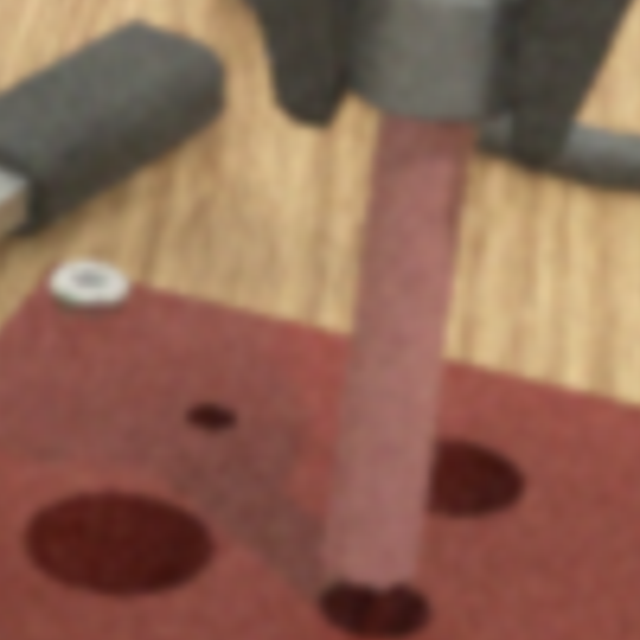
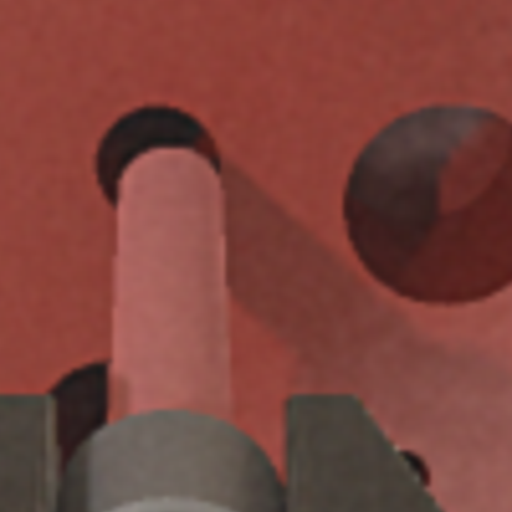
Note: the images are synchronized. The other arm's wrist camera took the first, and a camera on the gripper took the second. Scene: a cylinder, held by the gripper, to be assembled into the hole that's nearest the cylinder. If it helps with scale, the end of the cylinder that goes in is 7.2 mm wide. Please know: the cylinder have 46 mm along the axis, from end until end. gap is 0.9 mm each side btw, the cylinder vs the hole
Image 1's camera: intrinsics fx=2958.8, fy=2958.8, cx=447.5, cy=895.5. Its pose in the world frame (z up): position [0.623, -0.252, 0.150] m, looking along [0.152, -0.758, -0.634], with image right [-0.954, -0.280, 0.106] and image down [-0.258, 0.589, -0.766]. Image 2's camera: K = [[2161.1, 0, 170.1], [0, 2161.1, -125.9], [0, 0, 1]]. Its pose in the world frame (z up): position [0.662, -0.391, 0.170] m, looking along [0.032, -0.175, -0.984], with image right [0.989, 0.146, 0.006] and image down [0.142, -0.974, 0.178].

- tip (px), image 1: [368, 570]
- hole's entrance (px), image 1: [375, 608]
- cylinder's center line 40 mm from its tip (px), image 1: [434, 59]
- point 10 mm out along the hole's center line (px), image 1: [387, 499]
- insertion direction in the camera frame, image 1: [-0.11, 0.77, 0.63]
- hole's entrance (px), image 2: [157, 165]
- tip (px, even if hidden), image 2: [170, 190]
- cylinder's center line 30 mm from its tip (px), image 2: [170, 429]
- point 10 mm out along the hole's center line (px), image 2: [157, 211]
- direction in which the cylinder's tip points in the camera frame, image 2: [0.00, -0.32, 0.95]
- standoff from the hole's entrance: 3 mm
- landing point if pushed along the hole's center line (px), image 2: [170, 178]
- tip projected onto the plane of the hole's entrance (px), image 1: [365, 599]
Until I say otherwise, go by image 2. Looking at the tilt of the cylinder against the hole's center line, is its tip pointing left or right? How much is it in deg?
0 degrees
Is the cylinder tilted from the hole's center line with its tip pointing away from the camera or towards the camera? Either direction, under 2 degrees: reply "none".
towards
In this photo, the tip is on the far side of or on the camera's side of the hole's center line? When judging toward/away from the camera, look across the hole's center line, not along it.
far side
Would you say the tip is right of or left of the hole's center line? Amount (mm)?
right, 1 mm
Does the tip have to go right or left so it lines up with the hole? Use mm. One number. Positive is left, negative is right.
1
